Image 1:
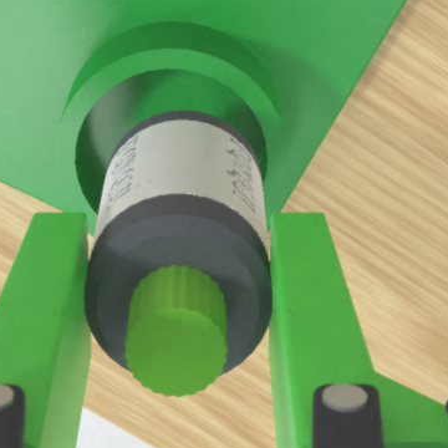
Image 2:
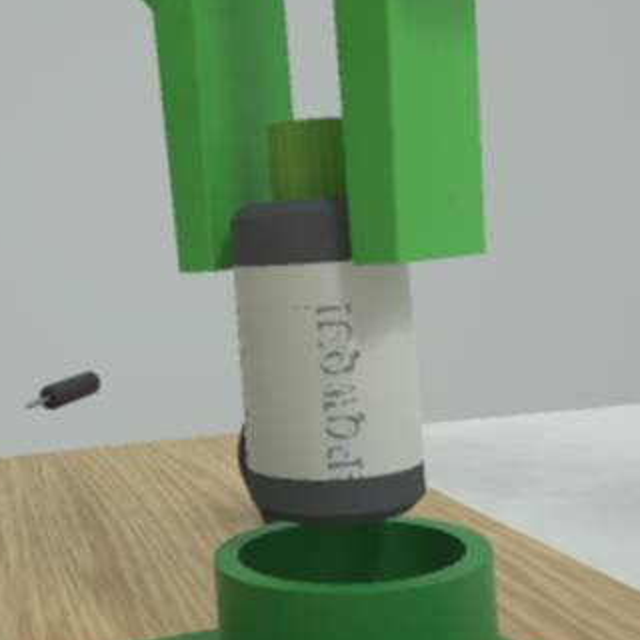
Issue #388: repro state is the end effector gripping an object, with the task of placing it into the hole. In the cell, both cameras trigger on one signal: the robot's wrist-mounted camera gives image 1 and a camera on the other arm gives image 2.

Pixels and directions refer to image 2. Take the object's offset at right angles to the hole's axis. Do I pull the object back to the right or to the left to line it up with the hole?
right
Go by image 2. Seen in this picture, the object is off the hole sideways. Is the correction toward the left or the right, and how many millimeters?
Toward the right, 1.3 mm
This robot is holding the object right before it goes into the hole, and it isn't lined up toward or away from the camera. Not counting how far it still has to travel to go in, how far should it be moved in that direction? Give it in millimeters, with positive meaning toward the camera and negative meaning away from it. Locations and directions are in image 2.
+2.2 mm
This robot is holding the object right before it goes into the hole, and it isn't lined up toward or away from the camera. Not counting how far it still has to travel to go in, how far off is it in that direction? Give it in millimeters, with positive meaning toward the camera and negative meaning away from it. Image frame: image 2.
-2.2 mm
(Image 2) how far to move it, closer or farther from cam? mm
closer, 2.2 mm
